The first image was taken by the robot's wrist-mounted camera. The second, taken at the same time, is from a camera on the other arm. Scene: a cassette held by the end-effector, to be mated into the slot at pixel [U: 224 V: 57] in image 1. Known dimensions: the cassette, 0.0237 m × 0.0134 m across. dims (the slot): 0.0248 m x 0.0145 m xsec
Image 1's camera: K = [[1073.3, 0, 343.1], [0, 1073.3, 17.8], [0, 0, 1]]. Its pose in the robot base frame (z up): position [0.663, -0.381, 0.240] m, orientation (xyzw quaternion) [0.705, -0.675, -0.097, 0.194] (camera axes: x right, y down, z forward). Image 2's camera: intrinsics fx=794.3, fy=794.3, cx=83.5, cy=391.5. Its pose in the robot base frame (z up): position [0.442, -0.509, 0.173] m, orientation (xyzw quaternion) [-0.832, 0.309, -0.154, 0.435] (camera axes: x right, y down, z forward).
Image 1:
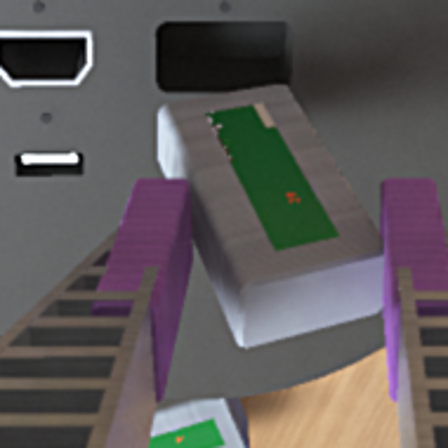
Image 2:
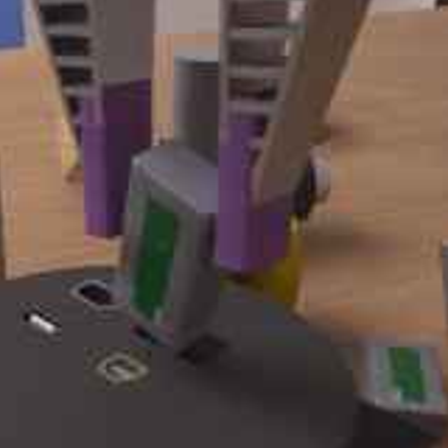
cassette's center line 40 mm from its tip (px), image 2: [187, 190]
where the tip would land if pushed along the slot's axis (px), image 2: [158, 348]
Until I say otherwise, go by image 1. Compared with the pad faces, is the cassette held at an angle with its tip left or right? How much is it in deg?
left, 23°
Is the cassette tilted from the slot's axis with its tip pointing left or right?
left
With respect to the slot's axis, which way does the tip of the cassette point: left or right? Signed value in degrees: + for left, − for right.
+16
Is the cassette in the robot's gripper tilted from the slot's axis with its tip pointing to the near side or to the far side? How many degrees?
near side, 10°
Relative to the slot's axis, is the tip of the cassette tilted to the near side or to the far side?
near side
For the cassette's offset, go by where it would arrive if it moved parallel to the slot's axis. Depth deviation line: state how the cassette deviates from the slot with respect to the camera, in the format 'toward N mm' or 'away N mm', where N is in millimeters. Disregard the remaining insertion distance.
away 8 mm
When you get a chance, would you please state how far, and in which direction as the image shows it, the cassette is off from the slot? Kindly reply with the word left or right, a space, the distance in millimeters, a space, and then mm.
left 1 mm
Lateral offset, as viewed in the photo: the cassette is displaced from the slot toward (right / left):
Left
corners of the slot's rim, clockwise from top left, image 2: [128, 330], [166, 312], [235, 346], [197, 367]
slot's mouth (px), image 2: [181, 338]
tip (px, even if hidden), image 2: [160, 316]
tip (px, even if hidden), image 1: [223, 122]
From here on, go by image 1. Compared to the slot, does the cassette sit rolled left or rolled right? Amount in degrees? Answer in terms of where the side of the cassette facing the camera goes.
0°
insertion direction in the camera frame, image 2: [0.01, 0.82, 0.57]
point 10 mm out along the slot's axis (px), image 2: [183, 304]
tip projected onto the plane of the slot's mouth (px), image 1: [221, 96]
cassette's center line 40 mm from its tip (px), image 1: [306, 281]
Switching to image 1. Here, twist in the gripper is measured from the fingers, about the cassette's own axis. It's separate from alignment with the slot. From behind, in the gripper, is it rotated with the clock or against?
with
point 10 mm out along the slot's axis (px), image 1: [225, 82]
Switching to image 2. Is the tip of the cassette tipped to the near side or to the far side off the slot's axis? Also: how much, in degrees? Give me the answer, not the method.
far side, 18°
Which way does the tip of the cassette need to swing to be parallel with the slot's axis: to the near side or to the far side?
near side
